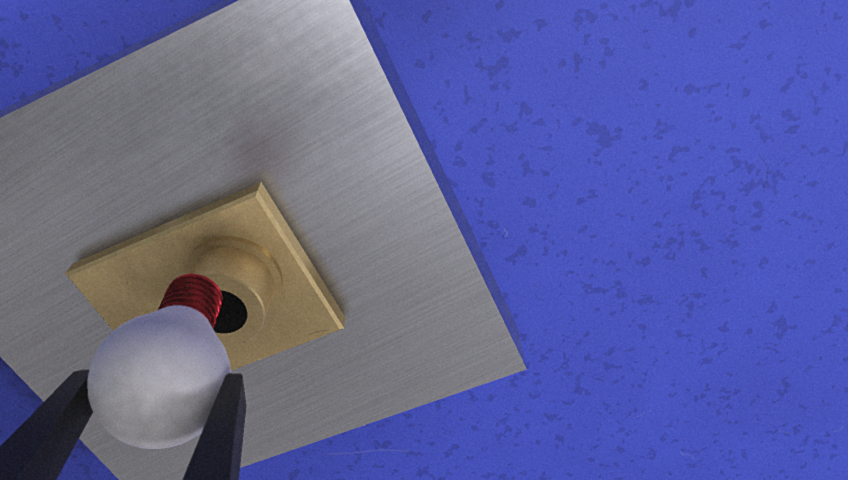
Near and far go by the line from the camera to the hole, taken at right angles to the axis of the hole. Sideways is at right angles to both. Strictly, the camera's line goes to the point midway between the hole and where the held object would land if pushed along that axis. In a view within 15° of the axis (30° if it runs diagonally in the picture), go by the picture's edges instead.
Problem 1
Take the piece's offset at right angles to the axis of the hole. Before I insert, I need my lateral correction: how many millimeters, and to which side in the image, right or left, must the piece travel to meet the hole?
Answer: 6.6 mm, right

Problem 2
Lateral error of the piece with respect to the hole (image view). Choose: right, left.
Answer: Left

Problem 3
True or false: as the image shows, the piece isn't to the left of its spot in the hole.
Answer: False

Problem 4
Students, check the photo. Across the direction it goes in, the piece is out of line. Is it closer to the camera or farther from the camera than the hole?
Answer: Closer

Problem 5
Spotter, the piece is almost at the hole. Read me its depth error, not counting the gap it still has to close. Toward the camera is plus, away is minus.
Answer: +13.0 mm

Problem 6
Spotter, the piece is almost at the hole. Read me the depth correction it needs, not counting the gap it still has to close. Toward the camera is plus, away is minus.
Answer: -13.0 mm

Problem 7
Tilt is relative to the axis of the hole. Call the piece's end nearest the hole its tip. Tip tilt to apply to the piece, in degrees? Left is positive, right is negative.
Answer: -2°

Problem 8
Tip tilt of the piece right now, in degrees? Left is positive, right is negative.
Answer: +2°
